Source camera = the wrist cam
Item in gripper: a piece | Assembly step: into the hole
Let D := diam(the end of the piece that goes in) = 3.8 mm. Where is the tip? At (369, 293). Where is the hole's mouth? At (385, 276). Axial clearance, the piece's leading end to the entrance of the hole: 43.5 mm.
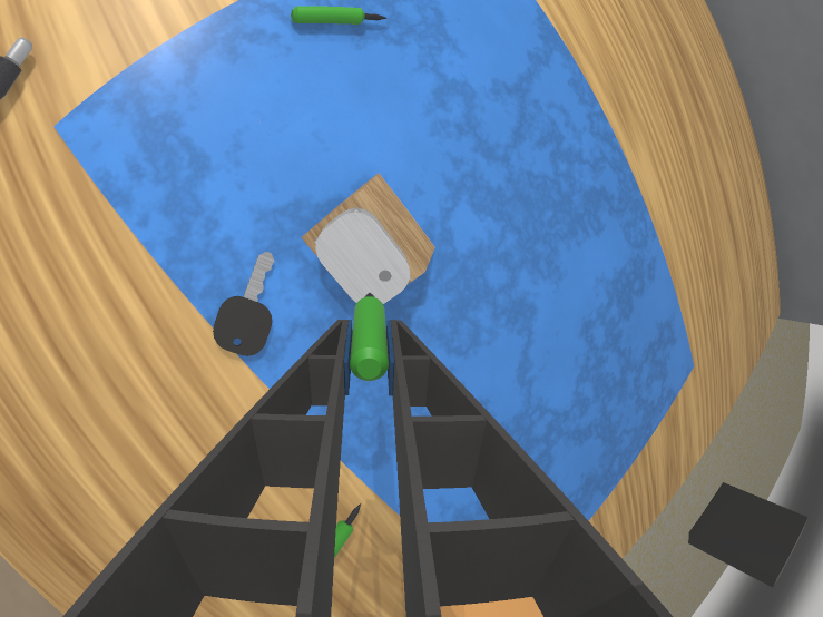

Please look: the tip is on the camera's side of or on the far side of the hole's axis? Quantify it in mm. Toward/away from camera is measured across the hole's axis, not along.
Camera's side, 8.3 mm
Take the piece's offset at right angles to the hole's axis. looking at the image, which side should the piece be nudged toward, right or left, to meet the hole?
right
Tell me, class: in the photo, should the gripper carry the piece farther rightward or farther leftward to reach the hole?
It should carry it farther rightward.
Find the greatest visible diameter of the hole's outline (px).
13 px
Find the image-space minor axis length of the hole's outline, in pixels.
12 px
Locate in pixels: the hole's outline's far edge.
(385, 282)
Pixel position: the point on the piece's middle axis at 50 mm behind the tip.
(369, 360)
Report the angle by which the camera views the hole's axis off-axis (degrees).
19 degrees
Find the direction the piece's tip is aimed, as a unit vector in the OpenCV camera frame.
[-0.02, -0.46, 0.89]
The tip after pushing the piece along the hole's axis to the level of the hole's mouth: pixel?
(370, 260)
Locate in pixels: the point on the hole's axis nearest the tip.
(388, 312)
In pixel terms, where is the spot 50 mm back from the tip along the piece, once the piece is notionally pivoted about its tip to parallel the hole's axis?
(369, 360)
